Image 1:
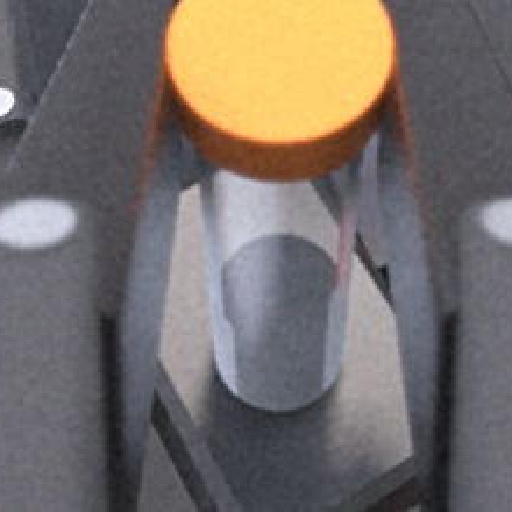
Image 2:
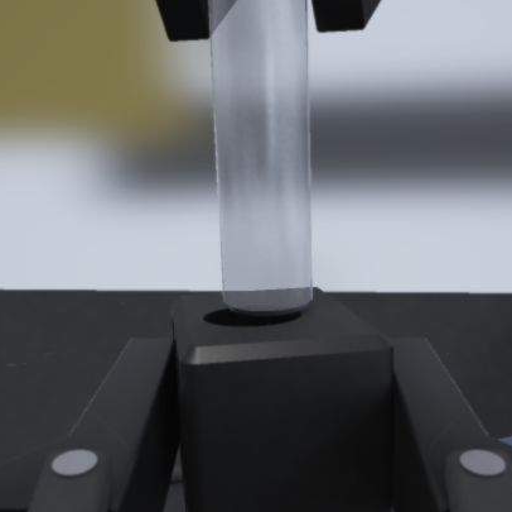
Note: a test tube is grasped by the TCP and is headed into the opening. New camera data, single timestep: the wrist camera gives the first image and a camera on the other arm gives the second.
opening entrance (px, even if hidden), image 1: [281, 297]
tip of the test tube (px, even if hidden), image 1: [279, 348]
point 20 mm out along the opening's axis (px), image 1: [288, 233]
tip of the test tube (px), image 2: [268, 303]
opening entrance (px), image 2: [252, 315]
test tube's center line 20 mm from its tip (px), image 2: [263, 181]
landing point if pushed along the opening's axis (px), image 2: [268, 308]
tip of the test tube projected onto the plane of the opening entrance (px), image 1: [279, 350]

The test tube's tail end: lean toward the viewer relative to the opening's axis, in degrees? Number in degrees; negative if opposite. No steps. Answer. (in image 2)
5

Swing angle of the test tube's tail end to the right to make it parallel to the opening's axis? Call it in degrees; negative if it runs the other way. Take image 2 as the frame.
0

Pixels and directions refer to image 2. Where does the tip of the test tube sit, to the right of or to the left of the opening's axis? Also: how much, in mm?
3 mm right

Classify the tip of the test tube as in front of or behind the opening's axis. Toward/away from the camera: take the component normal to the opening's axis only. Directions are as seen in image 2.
behind

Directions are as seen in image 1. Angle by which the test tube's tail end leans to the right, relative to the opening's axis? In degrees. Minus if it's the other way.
-3
